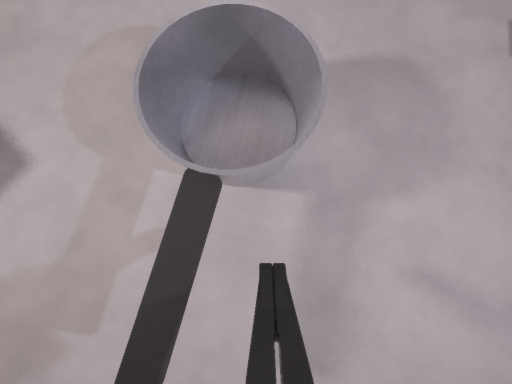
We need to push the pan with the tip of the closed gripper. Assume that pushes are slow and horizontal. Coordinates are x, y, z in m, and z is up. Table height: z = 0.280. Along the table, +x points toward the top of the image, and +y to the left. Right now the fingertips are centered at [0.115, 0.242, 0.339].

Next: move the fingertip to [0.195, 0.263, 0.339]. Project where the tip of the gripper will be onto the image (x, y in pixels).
[237, 136]

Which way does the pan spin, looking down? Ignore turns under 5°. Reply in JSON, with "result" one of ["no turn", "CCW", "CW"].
{"result": "no turn"}
